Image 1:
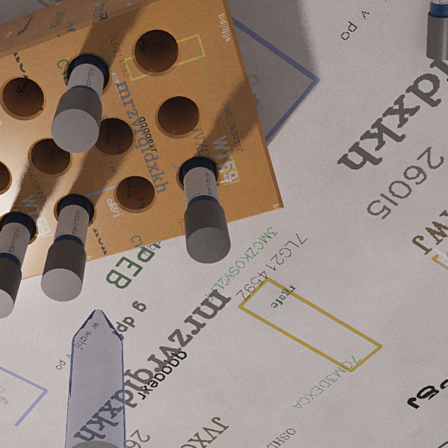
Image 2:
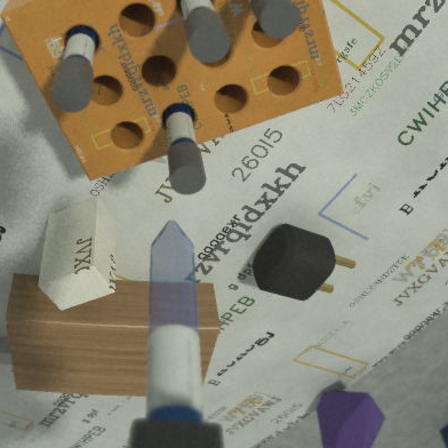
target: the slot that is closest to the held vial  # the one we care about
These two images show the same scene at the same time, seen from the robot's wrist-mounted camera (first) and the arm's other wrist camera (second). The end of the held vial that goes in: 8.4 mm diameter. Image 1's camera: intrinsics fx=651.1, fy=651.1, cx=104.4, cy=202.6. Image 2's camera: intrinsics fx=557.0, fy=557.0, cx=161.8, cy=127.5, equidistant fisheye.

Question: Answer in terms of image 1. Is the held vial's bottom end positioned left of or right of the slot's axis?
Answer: Right
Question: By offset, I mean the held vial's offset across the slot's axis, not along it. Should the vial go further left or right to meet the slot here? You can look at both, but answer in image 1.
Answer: left
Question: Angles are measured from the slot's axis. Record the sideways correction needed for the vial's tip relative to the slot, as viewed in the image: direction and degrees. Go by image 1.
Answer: Right, 3°
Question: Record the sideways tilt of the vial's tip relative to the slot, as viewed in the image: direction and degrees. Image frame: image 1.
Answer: Left, 3°
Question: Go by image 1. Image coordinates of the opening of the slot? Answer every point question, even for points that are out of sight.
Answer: [112, 138]
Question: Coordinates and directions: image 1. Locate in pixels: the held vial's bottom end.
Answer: [97, 313]
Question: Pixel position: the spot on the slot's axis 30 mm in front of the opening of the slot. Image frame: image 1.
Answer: [106, 193]
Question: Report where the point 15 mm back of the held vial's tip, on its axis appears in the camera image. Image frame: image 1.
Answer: [96, 378]
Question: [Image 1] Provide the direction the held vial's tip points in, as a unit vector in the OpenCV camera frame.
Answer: [0.00, -0.52, 0.86]
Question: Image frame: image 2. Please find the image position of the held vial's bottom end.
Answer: [171, 223]
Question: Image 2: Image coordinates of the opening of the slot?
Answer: [158, 72]
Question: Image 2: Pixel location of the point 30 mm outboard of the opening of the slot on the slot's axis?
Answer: [164, 120]
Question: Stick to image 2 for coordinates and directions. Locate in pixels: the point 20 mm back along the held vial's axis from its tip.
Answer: [172, 296]
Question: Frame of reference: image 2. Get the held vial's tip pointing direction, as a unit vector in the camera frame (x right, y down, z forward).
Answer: [0.00, -0.52, 0.86]
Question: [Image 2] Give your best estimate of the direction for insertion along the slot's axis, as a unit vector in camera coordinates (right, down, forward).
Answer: [-0.05, -0.52, 0.85]
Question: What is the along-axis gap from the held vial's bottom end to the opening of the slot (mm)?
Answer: 71.6
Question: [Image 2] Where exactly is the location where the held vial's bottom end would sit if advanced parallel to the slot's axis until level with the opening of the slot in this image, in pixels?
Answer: [156, 71]
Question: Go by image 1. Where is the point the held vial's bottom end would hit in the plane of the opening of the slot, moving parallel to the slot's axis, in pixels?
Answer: [115, 138]
